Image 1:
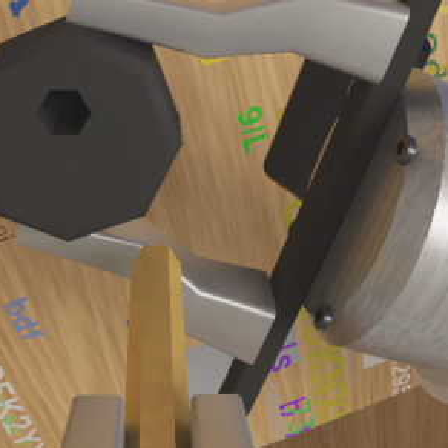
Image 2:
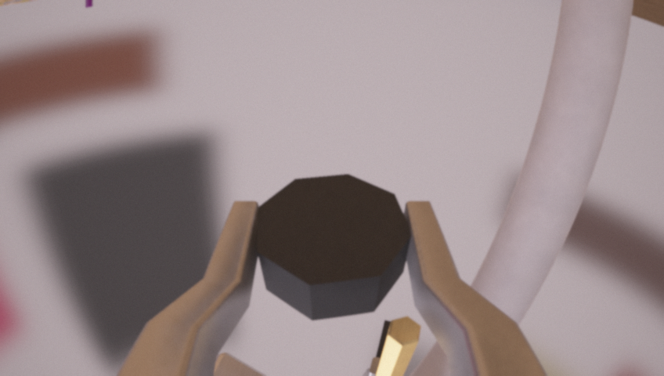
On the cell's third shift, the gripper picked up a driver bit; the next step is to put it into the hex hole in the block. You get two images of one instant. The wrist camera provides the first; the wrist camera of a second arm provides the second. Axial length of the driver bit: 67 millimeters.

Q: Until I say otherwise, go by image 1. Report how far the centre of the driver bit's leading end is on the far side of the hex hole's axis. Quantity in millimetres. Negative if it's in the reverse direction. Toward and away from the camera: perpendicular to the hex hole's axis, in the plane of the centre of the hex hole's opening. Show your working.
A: Image 1: tip at [156, 262], hex hole at [63, 113]
Image 2: tip at [405, 329], hex hole at [311, 260]
Let g be the gap along the axis, d the offset away from image 1's camera, and s the offset to the right in image 1
s ≈ 18.1 mm
In image 1 it looks 18.9 mm out along the axis: 0.34 g + 0.91 d - 0.22 s = 18.9
In image 2 it looks 17.9 mm out along the axis: 0.64 g + 0.17 d + 0.75 s = 17.9
Solving: g = 0.1 mm, d = 25.1 mm
=> 25.1

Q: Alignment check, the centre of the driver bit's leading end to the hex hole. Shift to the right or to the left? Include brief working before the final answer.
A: Tip at [156, 262], hex hole at [63, 113]
Gap along the axis ≈ 0.2 mm
Pushed straight in, it lands at [156, 261]
Its miss has a component of 109.9 px to the right
Scale that way ≈ 6.09 px/mm
Offset = 109.9 / 6.09 = 18.0 mm
=> left

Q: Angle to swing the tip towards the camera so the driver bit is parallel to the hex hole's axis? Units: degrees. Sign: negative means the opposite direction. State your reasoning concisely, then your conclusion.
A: If it were straight, the driver bit would be seen about 31° from end-on
It's seen about 31° from end-on
Its rear end leans 31 - 31 = 0°
=> 0

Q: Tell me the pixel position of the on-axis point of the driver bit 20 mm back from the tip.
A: [156, 330]

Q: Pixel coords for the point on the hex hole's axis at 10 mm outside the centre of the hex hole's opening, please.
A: [55, 135]

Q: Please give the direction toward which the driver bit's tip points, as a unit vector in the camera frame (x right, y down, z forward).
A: [-0.03, -0.64, 0.77]

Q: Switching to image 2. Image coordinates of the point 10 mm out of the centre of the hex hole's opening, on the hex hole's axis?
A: [313, 282]

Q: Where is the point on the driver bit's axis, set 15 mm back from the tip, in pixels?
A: [395, 355]

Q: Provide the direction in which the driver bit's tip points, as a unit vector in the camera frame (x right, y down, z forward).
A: [0.00, -0.78, -0.63]

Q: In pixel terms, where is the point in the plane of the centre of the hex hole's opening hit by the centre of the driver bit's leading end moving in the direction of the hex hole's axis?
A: [405, 329]

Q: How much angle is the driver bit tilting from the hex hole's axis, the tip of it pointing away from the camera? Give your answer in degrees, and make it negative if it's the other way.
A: 0
